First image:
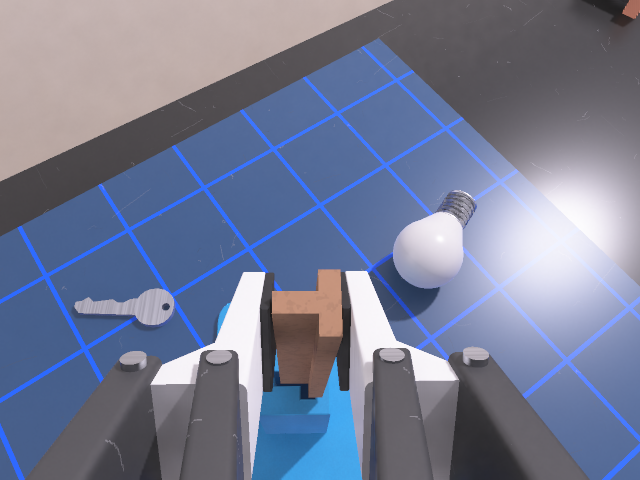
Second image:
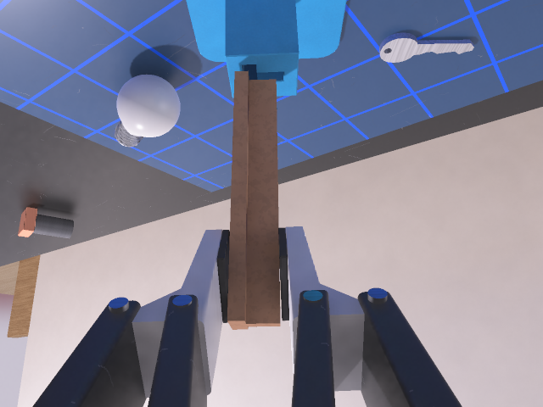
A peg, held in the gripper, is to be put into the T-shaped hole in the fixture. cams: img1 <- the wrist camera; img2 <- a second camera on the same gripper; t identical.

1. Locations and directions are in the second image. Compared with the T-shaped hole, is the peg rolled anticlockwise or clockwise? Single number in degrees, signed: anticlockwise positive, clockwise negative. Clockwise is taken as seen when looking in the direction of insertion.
0

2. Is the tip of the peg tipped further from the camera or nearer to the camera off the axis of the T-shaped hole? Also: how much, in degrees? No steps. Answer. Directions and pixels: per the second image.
further, 3 deg

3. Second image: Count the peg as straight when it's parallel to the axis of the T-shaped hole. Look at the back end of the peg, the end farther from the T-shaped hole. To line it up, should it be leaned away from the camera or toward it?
Away

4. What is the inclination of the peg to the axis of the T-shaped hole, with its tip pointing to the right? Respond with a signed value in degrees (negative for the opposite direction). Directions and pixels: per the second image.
1

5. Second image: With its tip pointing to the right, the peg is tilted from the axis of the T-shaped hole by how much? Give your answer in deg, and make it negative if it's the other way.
1

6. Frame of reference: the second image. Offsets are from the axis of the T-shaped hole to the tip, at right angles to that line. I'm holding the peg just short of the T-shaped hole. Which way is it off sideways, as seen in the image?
Left.

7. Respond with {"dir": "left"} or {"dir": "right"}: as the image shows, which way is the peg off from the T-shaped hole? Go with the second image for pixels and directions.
{"dir": "left"}
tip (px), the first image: [301, 376]
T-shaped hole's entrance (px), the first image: [294, 378]
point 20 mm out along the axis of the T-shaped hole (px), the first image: [292, 365]
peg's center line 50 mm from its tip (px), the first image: [303, 345]
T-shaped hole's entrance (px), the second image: [263, 77]
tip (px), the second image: [256, 84]
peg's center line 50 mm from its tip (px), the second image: [255, 200]
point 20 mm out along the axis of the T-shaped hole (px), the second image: [264, 121]
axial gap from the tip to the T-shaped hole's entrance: 3.0 mm
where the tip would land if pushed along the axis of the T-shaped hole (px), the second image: [256, 77]
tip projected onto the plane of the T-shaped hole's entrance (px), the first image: [301, 378]

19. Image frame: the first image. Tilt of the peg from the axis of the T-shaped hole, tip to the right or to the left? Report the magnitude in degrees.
left, 1 deg

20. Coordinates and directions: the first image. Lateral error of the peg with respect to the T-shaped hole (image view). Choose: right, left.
Right

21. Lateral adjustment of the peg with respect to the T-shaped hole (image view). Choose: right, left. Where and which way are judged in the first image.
Left
